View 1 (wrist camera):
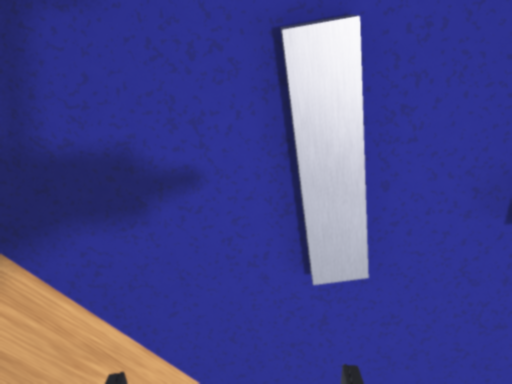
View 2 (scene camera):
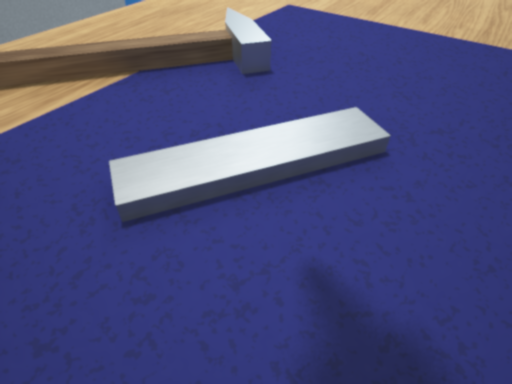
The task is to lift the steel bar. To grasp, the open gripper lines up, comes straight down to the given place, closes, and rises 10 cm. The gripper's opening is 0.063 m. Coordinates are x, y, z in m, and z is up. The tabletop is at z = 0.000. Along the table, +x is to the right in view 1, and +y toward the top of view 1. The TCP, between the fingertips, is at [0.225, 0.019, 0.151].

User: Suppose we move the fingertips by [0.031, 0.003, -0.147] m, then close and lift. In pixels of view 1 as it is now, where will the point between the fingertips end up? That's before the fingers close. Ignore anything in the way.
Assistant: [293, 161]

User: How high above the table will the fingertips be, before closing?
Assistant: 0.004 m

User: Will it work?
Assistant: No.
